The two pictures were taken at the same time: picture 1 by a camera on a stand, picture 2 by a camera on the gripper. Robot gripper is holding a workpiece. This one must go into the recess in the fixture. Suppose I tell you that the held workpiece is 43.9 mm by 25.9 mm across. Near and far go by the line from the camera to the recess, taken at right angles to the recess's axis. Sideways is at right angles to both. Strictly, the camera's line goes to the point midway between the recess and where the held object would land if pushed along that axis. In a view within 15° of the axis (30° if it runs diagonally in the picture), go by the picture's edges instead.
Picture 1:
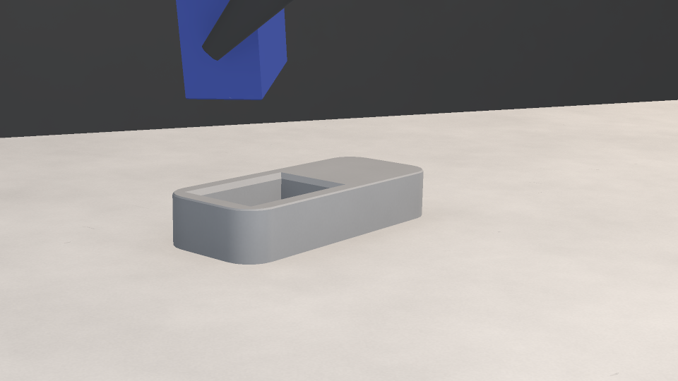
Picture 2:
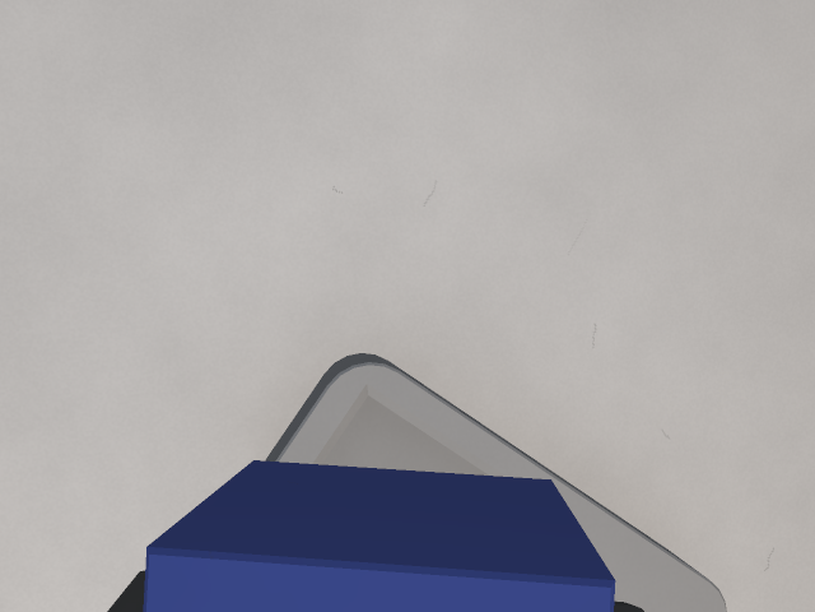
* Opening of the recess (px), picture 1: (267, 188)
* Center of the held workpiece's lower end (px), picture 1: (239, 80)
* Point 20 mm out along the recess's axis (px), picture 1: (267, 134)
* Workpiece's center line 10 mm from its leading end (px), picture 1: (237, 52)
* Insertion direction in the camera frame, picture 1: [-0.02, 0.98, 0.21]
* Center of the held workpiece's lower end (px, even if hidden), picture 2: (396, 556)
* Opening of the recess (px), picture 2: (422, 515)
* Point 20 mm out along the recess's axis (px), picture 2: (441, 553)
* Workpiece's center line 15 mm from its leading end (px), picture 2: (388, 600)
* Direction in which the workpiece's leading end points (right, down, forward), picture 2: [0.04, 0.00, 1.00]
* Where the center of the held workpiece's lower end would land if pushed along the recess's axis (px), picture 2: (369, 478)
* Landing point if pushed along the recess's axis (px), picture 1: (239, 193)
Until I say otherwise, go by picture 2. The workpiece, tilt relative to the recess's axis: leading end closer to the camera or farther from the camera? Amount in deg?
Farther, 7°
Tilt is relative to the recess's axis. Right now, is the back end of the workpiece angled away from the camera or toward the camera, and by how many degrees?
Toward the camera, 7 degrees
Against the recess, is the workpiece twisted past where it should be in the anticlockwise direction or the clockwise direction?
anticlockwise
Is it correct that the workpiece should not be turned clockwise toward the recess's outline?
No
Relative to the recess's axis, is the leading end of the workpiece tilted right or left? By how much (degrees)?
Right, 10°
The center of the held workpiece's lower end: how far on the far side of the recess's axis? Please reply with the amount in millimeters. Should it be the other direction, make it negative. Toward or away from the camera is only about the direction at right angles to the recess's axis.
-12.0
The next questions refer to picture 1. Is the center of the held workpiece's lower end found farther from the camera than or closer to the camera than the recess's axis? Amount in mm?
Closer, 9.5 mm
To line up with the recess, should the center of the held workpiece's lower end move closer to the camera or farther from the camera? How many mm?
Farther, 9.5 mm
